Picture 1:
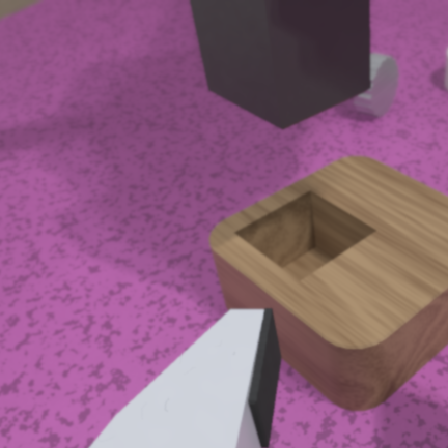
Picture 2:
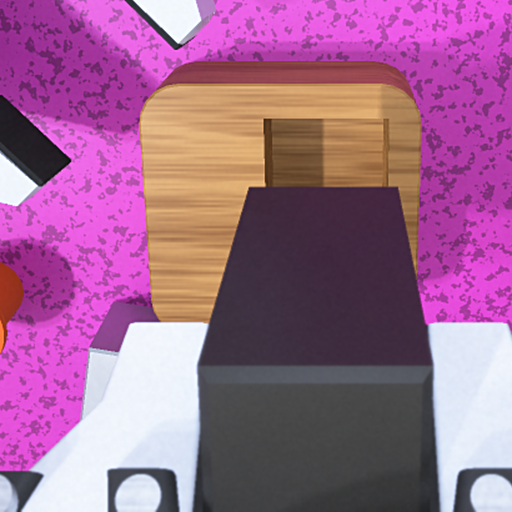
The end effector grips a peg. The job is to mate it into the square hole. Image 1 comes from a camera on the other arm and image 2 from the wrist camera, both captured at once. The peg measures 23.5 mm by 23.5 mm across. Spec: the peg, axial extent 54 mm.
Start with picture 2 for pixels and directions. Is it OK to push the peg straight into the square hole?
Yes. It's lined up and straight, so push it straight in.
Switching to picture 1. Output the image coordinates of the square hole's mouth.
[305, 231]
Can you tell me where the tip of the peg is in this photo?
[290, 94]
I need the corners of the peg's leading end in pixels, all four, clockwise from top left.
[217, 95], [296, 65], [362, 93], [282, 130]
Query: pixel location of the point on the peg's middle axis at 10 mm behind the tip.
[285, 46]
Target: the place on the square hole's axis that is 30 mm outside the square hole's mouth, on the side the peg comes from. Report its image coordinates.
[293, 122]
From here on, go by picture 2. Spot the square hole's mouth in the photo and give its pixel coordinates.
[326, 178]
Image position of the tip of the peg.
[323, 251]
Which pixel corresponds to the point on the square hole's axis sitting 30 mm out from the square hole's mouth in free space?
[324, 236]
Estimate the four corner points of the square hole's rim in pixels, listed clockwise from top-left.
[263, 118], [389, 118], [387, 235], [266, 235]
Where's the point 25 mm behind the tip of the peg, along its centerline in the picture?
[321, 328]
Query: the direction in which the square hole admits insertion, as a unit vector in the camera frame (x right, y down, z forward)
[0.00, -0.28, 0.96]
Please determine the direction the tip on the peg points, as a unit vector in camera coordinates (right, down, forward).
[0.00, -0.29, 0.96]
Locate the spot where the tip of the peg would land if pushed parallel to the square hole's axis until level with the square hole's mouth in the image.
[326, 177]
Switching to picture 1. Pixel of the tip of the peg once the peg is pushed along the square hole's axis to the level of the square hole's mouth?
[305, 231]
